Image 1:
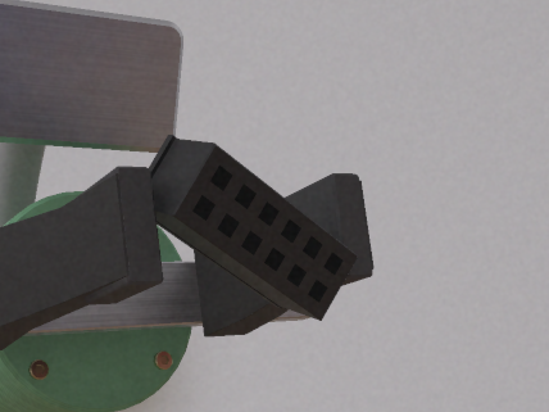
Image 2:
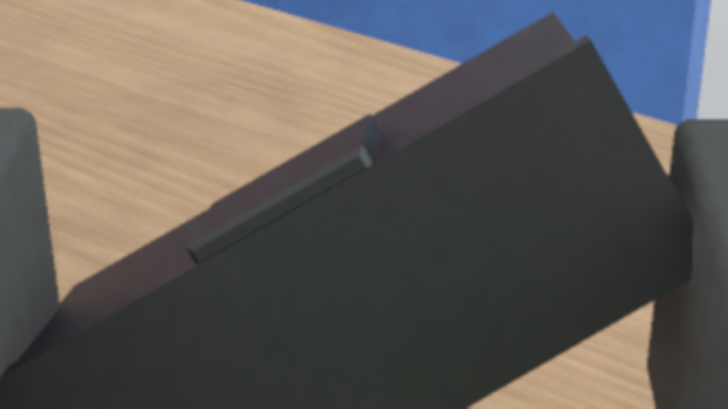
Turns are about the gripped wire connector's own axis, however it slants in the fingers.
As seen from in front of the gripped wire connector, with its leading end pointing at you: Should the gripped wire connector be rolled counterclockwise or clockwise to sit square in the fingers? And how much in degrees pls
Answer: Counterclockwise, 31°
